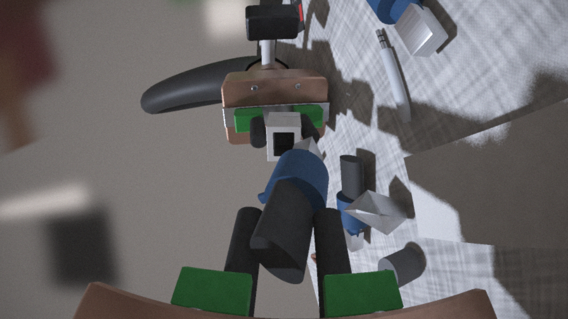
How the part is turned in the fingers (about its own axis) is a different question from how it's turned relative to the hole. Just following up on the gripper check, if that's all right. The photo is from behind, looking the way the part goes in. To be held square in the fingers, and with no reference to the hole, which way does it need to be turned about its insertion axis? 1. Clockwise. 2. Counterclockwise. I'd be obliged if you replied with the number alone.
1
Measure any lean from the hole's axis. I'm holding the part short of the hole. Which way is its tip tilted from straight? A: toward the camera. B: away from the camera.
B
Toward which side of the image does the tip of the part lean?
Right
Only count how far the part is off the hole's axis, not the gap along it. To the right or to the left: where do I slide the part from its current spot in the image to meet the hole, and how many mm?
To the left, 15.0 mm
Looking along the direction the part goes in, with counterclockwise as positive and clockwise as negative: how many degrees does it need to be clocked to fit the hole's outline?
-30°
